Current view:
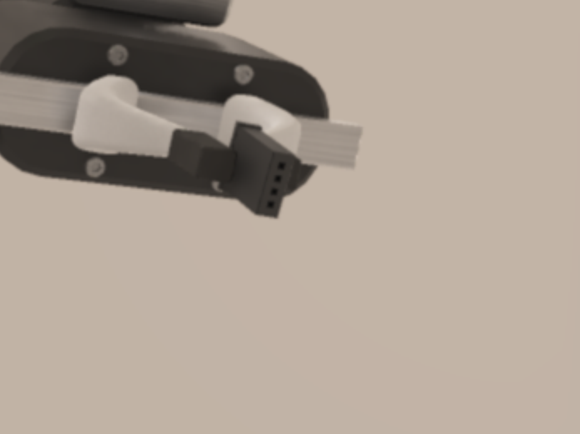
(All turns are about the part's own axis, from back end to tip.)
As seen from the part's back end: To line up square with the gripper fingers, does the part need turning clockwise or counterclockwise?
clockwise
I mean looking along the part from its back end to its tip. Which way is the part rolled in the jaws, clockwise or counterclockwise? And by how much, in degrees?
3 deg counterclockwise
